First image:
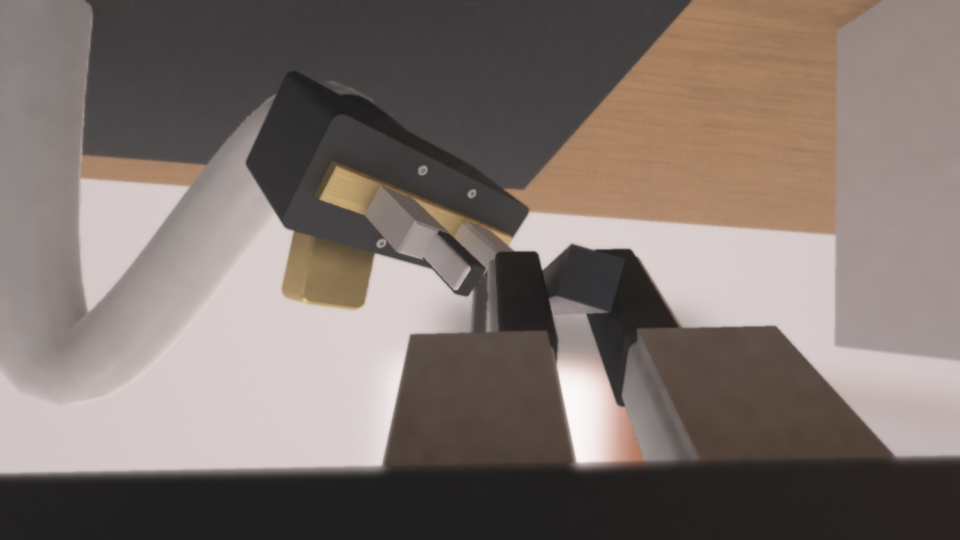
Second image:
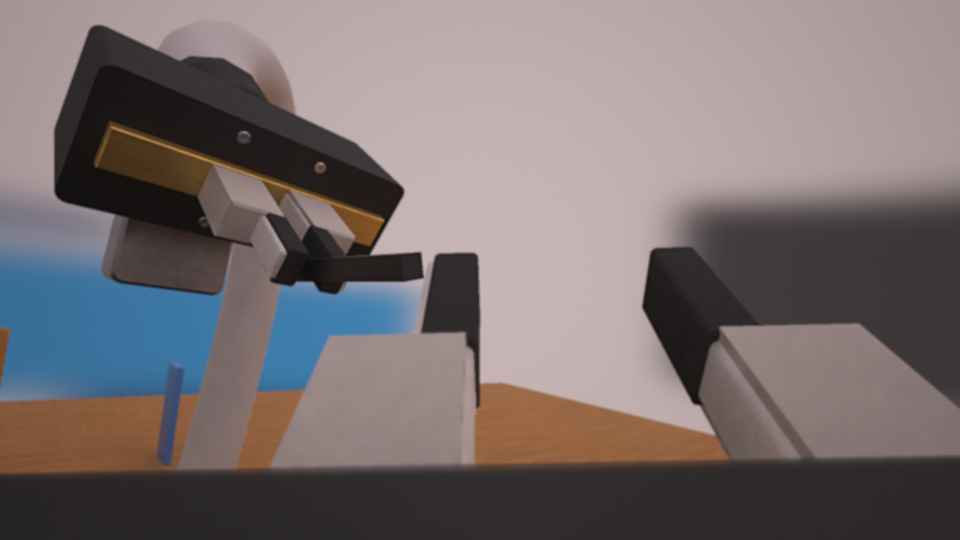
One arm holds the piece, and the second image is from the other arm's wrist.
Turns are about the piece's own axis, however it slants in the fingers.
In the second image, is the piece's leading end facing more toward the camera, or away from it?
toward
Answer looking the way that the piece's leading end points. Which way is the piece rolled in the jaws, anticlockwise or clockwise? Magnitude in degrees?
clockwise, 18 degrees
